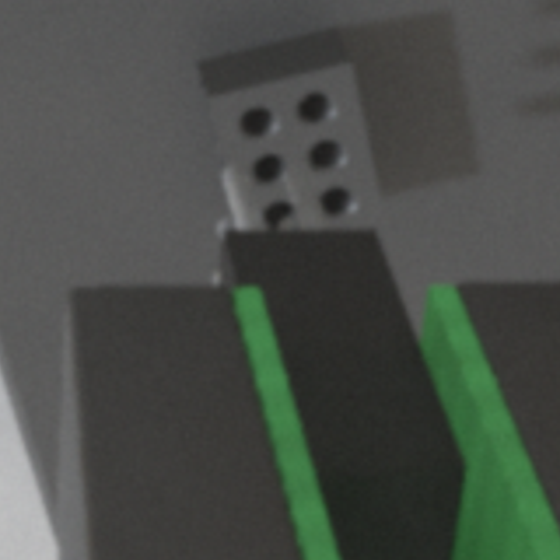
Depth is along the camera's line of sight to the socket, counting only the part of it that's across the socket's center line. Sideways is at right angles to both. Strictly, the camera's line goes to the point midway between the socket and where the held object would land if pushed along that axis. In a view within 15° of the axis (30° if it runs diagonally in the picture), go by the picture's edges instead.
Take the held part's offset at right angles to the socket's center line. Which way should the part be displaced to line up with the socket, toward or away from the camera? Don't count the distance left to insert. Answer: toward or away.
away
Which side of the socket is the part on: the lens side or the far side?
the lens side
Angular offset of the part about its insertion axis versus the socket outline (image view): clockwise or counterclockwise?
clockwise
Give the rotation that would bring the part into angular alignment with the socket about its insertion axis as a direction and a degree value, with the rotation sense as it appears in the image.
anticlockwise 15.8 deg
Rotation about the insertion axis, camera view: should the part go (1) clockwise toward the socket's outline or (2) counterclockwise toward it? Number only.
2
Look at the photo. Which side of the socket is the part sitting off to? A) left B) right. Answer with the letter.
A
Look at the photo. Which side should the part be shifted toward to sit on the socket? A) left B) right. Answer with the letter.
B
